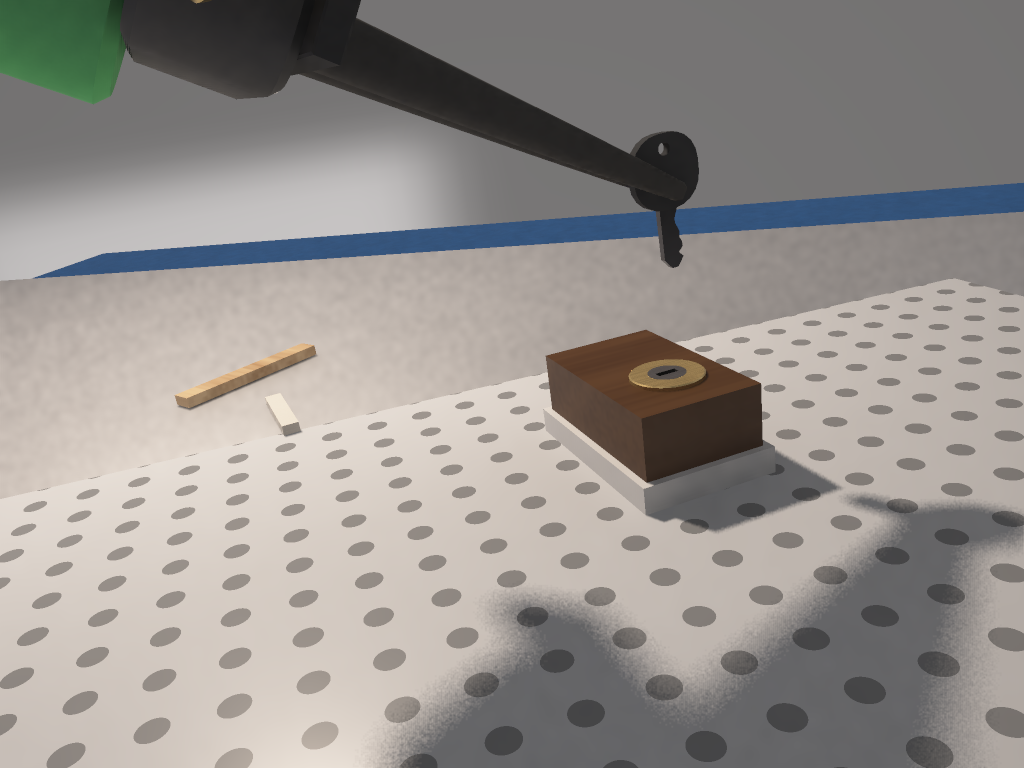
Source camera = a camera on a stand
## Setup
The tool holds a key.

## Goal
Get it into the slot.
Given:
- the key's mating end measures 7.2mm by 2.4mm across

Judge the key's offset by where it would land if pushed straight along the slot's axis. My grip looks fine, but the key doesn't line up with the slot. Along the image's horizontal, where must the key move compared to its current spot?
To the left of it.
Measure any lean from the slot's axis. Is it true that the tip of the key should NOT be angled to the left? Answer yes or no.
no
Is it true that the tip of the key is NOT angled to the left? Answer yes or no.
yes
